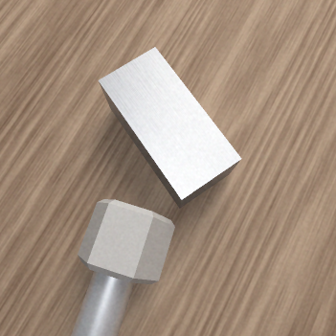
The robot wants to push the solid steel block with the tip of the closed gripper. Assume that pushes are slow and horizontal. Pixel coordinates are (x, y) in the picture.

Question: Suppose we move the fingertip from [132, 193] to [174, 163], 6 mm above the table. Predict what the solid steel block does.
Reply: It slides, and turns counterclockwise by about 20° (seen from above).
